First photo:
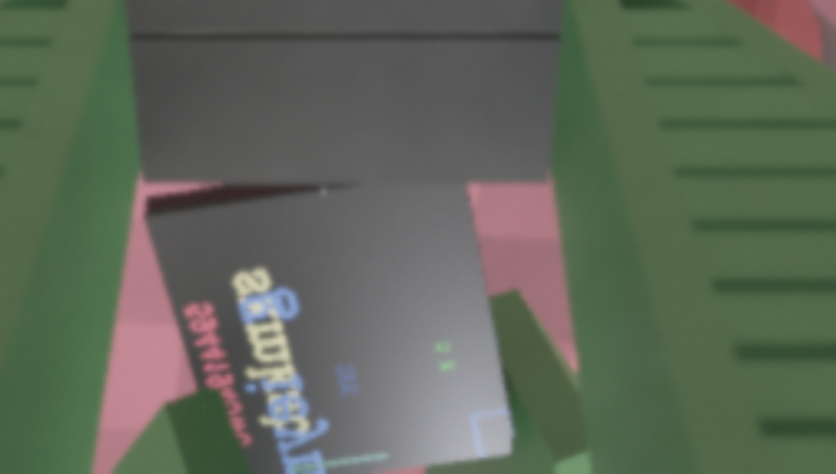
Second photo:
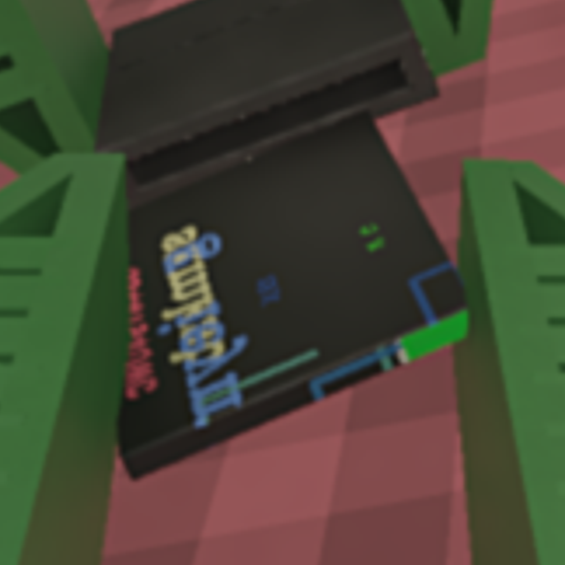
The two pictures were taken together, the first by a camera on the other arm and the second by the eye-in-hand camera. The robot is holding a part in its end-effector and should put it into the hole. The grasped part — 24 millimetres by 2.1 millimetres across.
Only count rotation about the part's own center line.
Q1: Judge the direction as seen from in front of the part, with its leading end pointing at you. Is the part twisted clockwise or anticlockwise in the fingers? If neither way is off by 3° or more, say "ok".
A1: Clockwise

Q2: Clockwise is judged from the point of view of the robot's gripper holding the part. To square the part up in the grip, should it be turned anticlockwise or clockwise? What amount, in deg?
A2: Clockwise, 21°

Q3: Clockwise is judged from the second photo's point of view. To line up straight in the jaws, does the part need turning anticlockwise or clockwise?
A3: Clockwise

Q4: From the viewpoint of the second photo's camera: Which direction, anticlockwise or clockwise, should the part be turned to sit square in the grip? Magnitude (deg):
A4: Clockwise, 21°
